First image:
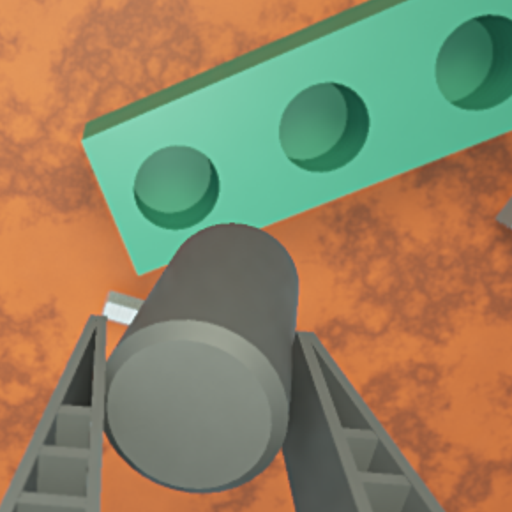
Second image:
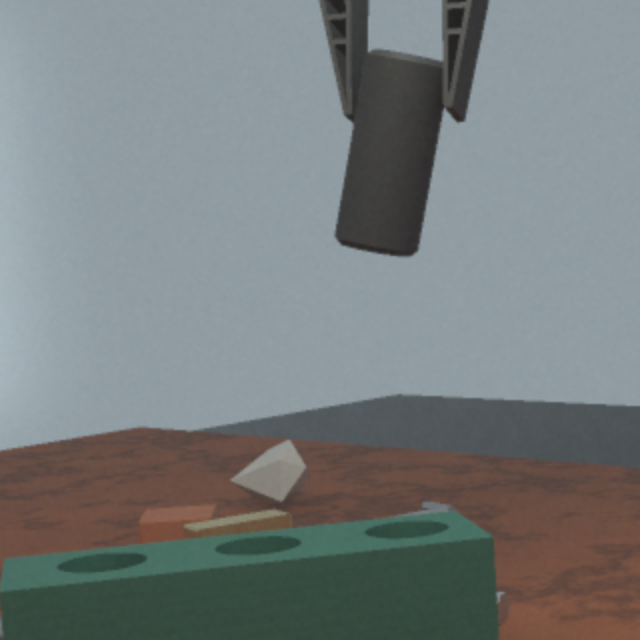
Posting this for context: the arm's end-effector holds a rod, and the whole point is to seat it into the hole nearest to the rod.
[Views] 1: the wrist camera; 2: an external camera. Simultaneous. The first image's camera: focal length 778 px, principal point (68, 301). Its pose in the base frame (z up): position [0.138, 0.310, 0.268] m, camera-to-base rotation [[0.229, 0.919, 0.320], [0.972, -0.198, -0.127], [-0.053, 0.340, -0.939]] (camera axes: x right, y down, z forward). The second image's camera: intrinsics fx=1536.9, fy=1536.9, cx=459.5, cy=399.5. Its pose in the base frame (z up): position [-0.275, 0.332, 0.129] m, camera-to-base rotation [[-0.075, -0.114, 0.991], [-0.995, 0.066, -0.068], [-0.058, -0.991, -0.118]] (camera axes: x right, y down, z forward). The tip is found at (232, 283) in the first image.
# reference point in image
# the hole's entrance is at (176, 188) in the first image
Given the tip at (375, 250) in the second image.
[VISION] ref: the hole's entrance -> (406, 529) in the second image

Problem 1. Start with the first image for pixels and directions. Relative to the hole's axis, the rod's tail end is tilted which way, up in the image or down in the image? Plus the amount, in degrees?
0°

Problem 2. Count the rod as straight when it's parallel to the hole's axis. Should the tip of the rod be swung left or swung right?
It should be swung left.

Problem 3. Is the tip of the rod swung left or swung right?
It's swung right.

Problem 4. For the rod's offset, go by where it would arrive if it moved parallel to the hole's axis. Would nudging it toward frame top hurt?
No

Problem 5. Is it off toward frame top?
No
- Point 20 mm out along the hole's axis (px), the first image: (182, 203)
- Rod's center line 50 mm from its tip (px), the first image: (195, 389)
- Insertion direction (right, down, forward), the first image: [0.05, -0.34, 0.94]
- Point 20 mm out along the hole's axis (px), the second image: (402, 465)
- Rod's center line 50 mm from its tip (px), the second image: (404, 84)
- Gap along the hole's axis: 86 mm
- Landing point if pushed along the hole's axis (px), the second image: (393, 528)
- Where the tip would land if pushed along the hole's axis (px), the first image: (191, 193)
